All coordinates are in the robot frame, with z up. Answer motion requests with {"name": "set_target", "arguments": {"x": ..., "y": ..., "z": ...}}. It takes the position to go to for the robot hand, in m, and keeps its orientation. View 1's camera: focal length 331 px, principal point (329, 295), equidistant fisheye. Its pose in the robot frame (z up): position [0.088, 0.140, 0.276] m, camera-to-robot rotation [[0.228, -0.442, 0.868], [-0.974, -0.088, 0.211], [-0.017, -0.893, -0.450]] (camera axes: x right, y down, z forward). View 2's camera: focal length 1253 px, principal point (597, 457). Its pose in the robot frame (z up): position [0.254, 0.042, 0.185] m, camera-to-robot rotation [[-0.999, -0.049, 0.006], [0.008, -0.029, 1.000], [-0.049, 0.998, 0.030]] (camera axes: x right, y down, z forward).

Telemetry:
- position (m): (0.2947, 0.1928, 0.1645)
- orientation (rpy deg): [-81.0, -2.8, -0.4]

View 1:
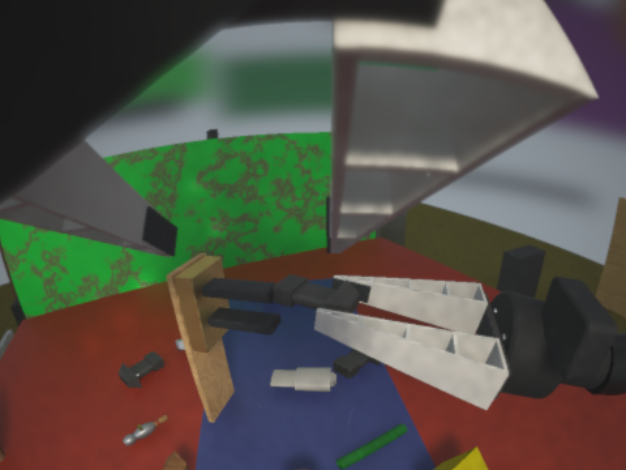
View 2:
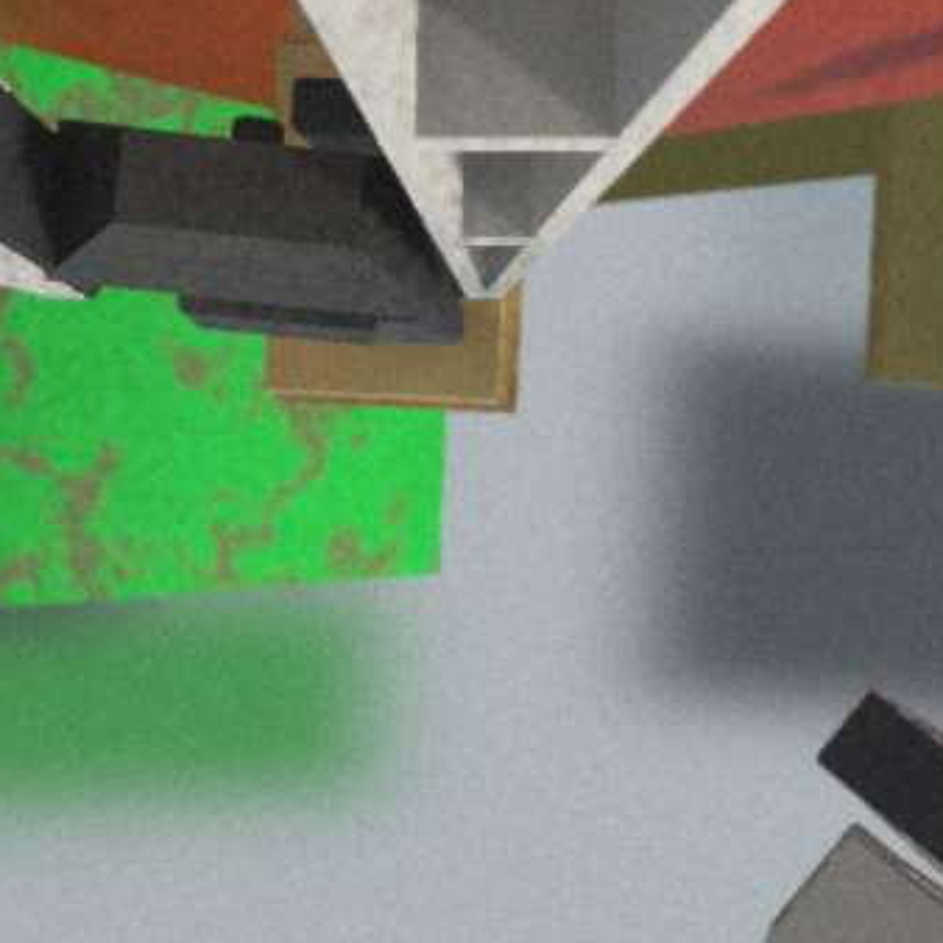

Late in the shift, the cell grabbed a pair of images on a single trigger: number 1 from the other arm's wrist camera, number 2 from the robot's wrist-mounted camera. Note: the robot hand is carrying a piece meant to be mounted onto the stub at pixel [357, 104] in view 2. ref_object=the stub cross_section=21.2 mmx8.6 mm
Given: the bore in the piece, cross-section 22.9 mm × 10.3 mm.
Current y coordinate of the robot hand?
0.1928

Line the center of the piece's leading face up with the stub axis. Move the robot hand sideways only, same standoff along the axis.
{"name": "set_target", "arguments": {"x": 0.2867, "y": 0.1928, "z": 0.1354}}
